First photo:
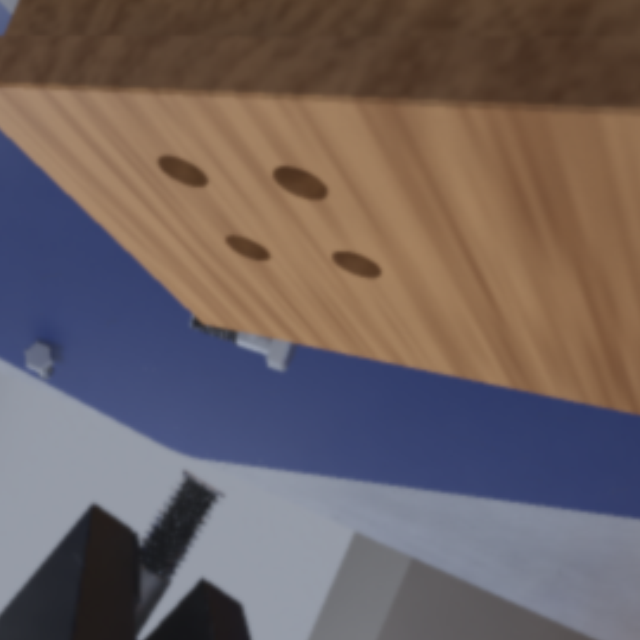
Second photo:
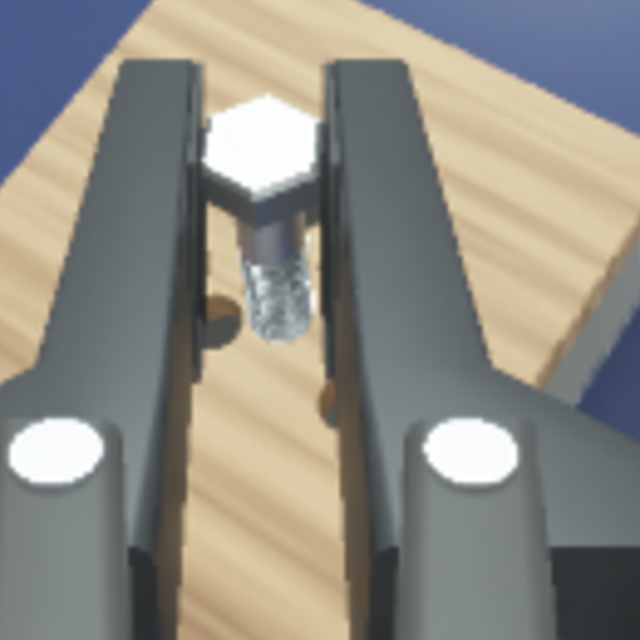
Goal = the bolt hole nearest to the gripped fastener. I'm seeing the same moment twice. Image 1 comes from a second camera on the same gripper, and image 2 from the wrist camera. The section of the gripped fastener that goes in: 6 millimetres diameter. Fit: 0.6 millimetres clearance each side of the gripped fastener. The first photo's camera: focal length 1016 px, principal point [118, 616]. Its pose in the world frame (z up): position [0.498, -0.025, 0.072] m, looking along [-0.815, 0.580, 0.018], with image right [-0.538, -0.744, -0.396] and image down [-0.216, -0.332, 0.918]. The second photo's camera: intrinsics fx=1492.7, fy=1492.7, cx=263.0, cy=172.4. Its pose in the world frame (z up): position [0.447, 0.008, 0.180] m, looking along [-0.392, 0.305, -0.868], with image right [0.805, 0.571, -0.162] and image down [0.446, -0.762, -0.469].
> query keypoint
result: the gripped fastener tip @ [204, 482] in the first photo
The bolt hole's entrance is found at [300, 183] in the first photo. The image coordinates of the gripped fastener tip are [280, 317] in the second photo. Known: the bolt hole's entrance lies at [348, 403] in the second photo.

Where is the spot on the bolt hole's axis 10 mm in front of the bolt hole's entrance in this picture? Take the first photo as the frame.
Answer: [266, 262]
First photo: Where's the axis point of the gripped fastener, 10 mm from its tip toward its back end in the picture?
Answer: [158, 556]
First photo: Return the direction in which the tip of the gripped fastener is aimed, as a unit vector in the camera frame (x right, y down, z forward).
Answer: [0.52, -0.84, -0.16]
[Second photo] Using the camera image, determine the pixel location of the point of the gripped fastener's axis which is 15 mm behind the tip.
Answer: [269, 216]
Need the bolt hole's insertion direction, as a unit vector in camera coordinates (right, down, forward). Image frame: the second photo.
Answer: [0.16, 0.47, 0.87]
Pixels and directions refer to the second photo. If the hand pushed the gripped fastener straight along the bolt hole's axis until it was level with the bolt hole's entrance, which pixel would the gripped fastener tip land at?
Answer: [331, 445]
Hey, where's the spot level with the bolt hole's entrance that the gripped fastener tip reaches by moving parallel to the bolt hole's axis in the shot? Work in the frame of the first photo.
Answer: [334, 182]
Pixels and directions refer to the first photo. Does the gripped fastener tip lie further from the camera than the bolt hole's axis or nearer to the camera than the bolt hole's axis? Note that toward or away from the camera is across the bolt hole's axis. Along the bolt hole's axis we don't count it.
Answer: nearer
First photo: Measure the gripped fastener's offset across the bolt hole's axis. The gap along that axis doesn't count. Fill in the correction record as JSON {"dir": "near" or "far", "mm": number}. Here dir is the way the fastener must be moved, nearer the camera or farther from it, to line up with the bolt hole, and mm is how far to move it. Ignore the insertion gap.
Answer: {"dir": "far", "mm": 3.8}
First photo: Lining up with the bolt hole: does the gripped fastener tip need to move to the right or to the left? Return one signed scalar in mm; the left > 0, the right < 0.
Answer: 3.6
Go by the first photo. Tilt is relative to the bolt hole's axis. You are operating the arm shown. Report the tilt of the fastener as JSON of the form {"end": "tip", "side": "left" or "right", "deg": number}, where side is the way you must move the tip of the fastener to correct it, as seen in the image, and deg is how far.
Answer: {"end": "tip", "side": "left", "deg": 8}
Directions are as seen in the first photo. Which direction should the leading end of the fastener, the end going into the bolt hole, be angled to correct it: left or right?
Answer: left
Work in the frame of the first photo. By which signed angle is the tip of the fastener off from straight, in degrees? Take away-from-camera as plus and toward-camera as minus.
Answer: -8°
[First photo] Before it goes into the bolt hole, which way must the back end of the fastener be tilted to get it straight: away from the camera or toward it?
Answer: The back end must be tilted 8° toward the camera.
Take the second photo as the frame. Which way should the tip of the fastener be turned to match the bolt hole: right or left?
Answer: Right
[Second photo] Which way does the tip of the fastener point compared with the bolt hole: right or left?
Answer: Left
